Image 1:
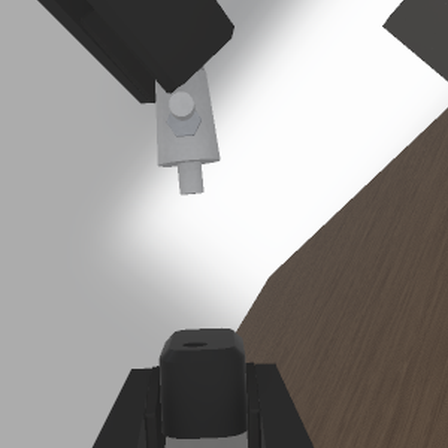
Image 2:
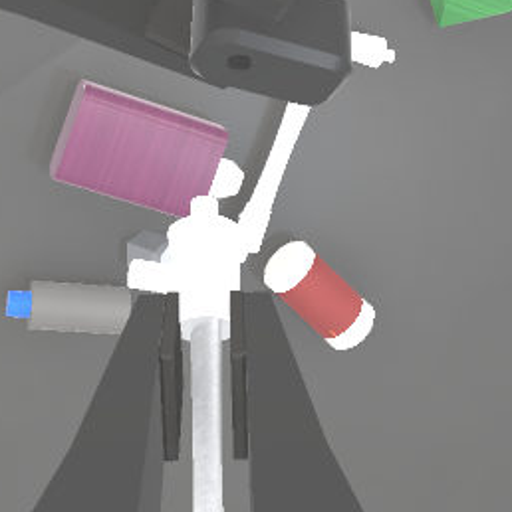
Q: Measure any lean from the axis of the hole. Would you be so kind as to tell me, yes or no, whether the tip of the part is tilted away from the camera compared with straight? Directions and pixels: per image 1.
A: No
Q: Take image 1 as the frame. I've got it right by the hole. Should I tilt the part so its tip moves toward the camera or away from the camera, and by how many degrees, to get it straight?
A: Tip away from the camera, 2°
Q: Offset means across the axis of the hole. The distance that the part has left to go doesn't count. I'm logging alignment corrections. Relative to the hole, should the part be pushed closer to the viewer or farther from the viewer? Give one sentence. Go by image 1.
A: It should be pushed farther from the viewer.
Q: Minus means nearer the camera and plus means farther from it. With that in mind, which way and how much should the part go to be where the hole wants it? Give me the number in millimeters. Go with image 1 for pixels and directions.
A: +5.0 mm
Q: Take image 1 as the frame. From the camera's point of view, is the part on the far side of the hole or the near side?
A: The near side
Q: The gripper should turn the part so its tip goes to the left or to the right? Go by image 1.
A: So the tip goes to the left.
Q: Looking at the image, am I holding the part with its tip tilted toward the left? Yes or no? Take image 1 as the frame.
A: No
